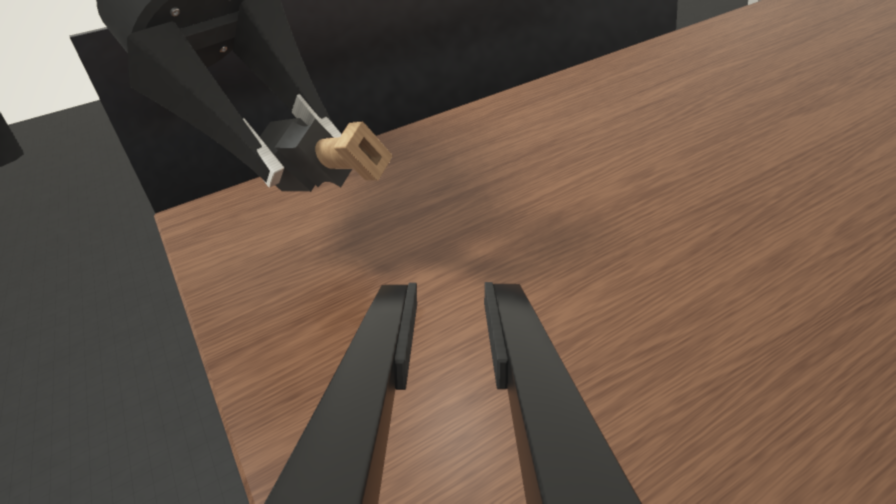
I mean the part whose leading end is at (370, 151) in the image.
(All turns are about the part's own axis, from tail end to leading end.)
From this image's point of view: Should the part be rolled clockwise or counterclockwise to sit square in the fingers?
clockwise
